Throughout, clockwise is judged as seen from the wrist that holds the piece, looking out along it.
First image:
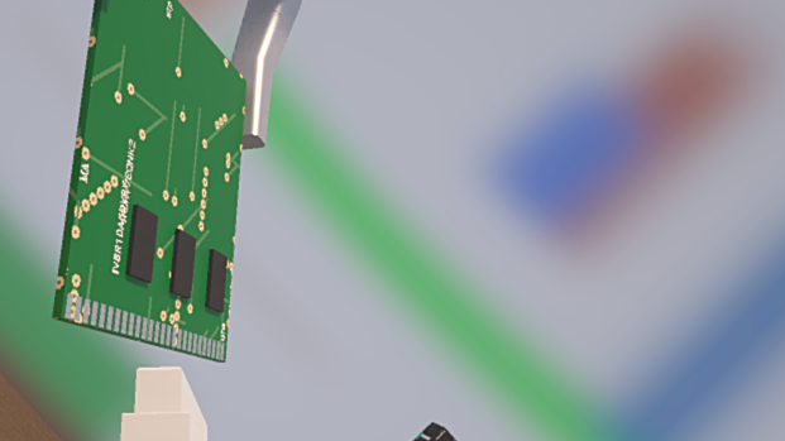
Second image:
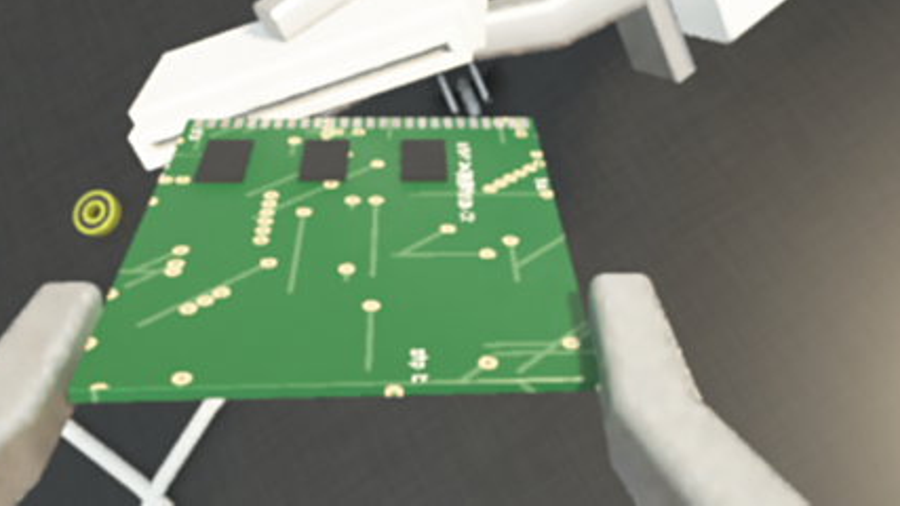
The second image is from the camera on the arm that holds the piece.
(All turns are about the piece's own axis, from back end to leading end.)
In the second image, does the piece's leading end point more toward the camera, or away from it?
away

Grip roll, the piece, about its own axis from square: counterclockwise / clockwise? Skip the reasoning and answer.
clockwise

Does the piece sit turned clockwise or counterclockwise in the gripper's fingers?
clockwise
